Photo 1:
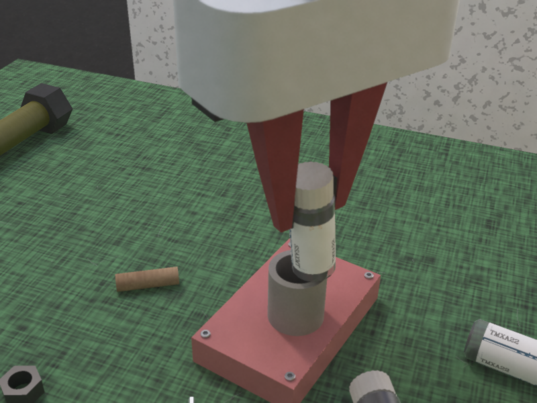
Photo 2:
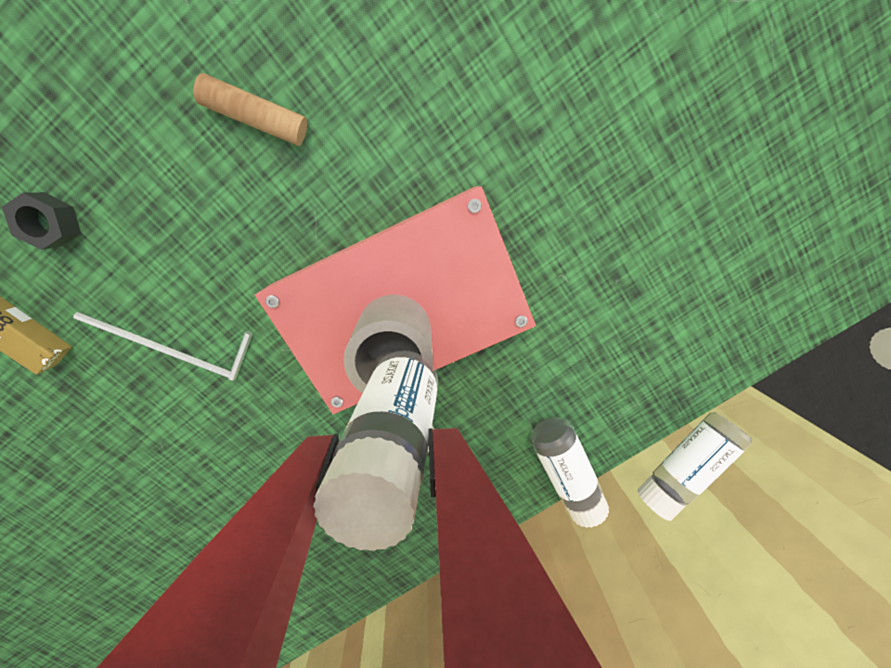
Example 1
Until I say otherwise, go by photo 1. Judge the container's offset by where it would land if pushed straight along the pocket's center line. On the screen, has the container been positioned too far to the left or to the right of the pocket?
It has been positioned too far to the right.
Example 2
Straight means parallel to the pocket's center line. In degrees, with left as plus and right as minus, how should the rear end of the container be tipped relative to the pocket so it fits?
-5°
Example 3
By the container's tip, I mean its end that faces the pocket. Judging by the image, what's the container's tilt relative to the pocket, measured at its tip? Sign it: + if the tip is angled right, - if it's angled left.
5°
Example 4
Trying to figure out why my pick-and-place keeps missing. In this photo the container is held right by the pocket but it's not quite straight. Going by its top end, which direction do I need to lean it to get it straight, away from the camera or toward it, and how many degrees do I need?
Away from the camera, 5°
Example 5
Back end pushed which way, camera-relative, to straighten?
Away from the camera.
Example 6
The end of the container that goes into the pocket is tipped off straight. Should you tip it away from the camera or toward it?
toward
